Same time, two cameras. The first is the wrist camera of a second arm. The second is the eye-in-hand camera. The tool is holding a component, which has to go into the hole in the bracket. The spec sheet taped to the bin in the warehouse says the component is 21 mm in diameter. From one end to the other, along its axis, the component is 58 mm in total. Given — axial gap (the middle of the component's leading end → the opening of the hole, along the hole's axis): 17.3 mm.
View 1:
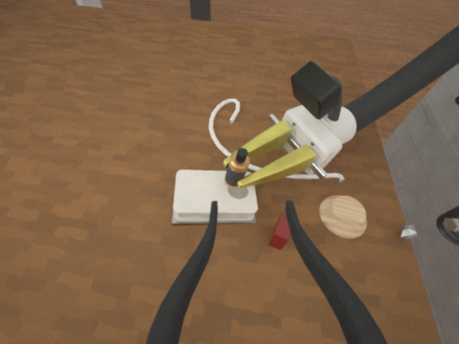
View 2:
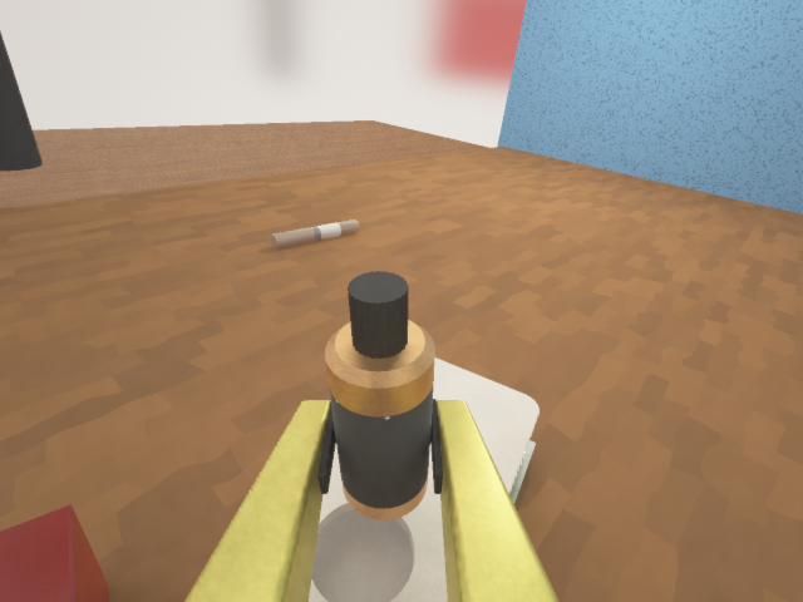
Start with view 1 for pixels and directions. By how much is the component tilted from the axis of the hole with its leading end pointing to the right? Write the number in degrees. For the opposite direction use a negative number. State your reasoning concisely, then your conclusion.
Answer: Leading end at [232, 181]
50 mm back along its center line: [241, 156]
If it were straight, that would be at [240, 154]
The difference has a component of 1.8 px to the right
At about 1.0 px/mm, that's 1.8 / 1.0 = 1.8 mm
Its tail end leans asin(1.8 / 50) = 2° that way, so its leading end points to the left
So: -2
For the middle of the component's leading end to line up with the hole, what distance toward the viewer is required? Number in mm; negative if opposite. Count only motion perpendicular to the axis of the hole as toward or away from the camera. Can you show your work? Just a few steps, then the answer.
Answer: View 1: leading end at [232, 181], hole at [238, 189]
View 2: leading end at [385, 483], hole at [362, 550]
Let g be the gap along the axis, d the offset away from view 1's camera, and s the offset to the right in view 1
s ≈ -9.1 mm
In view 1 it looks 7.1 mm out along the axis: 0.54 g + 0.84 d + 0.03 s = 7.1
In view 2 it looks 14.2 mm out along the axis: 0.42 g - 0.7 d - 0.57 s = 14.2
Solving: g = 17.4 mm, d = -2.4 mm
So: -2.4
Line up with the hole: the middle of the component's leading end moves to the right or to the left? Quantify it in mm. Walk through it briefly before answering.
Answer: Leading end at [232, 181], hole at [238, 189]
Gap along the axis ≈ 17.3 mm
Pushed straight in, it lands at [230, 189]
Its miss has a component of 7.3 px to the left
Scale that way ≈ 0.8 px/mm
Offset = 7.3 / 0.8 = 9.1 mm
So: Right, 9.1 mm
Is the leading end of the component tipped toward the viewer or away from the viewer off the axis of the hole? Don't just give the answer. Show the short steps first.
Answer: If it were straight, the component would be seen about 34° from end-on
It's seen about 32° from end-on
Its tail end leans 34 - 32 = 2° toward the viewer, so its leading end points away from the viewer
So: Away
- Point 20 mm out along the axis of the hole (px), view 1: [241, 180]
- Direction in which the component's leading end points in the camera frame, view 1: [-0.15, 0.53, 0.83]
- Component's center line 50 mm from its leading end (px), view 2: [379, 322]
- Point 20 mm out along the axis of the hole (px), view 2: [362, 507]
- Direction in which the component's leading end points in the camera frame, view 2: [0.00, 0.83, 0.56]
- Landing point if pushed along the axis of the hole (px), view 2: [383, 520]
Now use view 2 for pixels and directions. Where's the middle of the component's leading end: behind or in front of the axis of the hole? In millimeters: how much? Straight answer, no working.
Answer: Behind, 7.8 mm
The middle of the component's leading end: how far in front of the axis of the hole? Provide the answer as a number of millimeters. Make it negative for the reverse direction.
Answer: -7.8
